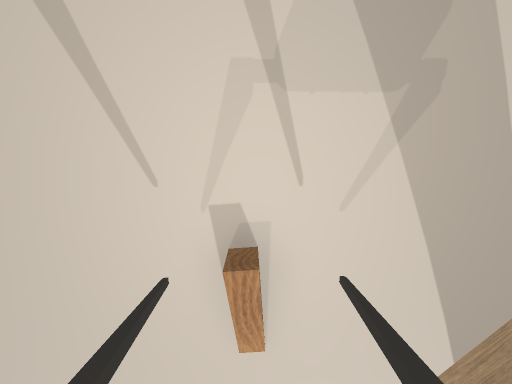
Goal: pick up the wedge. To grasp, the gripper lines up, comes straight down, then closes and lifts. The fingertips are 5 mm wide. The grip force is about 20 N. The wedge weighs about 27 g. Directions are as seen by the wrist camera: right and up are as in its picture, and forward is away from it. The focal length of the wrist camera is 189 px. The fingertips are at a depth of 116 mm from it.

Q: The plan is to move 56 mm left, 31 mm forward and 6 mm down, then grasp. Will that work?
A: No

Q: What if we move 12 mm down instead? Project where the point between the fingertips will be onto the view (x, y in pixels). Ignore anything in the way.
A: (253, 298)

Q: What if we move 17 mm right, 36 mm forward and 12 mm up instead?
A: (275, 244)

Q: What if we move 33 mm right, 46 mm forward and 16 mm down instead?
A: (293, 272)
